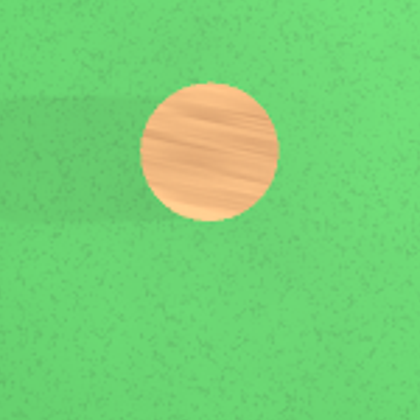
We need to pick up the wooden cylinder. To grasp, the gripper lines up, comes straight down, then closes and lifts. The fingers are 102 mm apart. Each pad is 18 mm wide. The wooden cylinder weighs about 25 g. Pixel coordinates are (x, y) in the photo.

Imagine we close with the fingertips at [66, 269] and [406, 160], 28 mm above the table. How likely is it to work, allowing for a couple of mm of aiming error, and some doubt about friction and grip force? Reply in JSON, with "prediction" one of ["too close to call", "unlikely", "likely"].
{"prediction": "too close to call"}
